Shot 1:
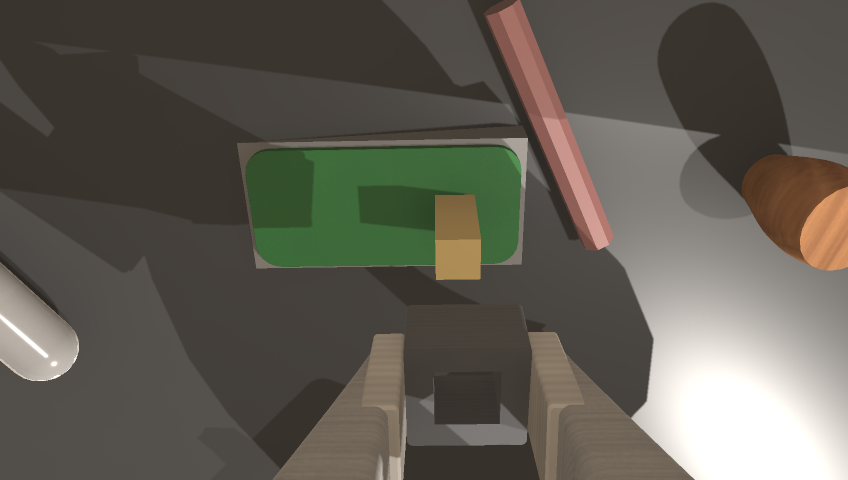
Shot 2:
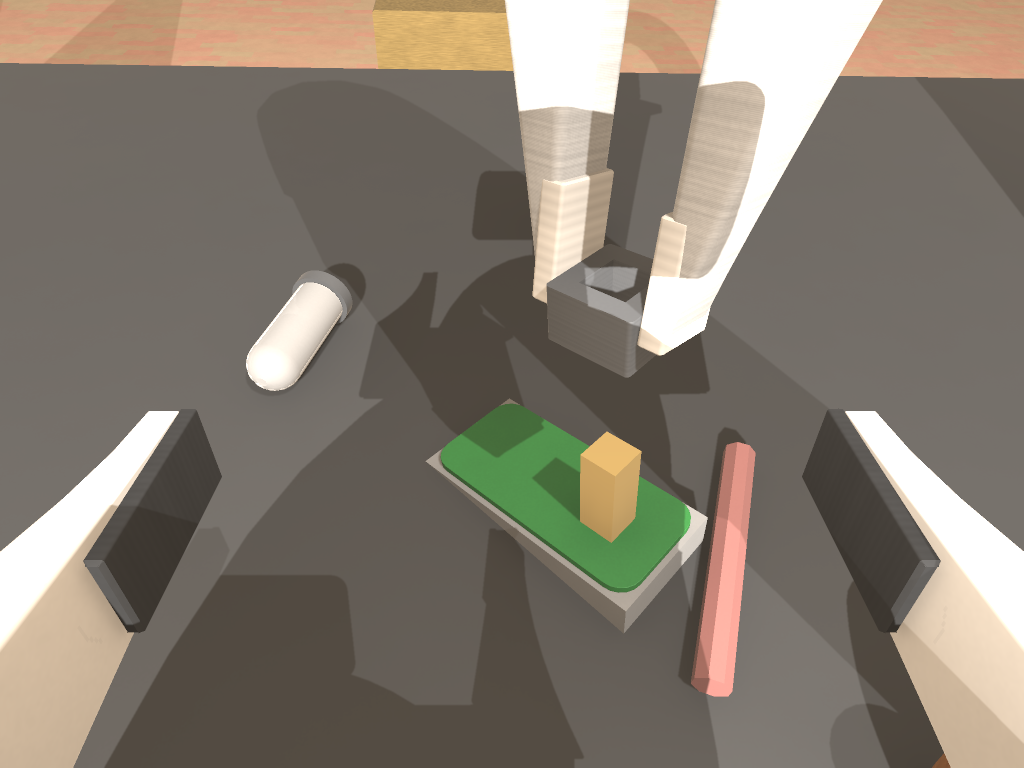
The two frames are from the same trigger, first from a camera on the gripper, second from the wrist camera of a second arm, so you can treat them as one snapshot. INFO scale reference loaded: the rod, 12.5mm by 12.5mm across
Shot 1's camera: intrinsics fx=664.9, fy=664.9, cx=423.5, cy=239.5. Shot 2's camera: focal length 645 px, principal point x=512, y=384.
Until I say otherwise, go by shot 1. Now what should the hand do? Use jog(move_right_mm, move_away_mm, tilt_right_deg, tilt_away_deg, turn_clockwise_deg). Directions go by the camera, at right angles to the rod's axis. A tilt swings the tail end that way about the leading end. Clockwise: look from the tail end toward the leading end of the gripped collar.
jog(0.2, 0.3, 0, 0, 0)
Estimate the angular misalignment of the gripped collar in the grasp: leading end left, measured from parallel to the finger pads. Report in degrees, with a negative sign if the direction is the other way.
0
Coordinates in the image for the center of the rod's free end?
x=458, y=259
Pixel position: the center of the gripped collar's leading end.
x=463, y=351
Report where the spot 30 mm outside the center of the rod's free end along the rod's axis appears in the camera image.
x=462, y=320
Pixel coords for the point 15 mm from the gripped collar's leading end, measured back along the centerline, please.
x=467, y=396
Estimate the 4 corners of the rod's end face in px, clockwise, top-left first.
x=435, y=240, x=481, y=239, x=480, y=279, x=435, y=279
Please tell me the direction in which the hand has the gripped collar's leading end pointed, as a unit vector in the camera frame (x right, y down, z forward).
[0.01, -0.45, 0.89]
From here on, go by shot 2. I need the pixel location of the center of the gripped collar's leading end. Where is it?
x=616, y=334
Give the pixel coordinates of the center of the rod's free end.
x=610, y=453
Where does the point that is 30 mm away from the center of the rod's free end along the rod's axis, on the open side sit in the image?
x=614, y=374
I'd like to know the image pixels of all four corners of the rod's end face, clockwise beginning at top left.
x=580, y=454, x=606, y=431, x=641, y=451, x=615, y=476
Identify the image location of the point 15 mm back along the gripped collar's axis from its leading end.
x=619, y=282
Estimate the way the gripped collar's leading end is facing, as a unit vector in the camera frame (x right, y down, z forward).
[0.07, 0.75, 0.65]
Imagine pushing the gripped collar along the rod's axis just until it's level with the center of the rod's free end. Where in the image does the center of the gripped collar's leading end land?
x=610, y=452
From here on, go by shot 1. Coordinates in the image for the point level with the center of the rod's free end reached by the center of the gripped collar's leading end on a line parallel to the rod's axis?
x=457, y=259
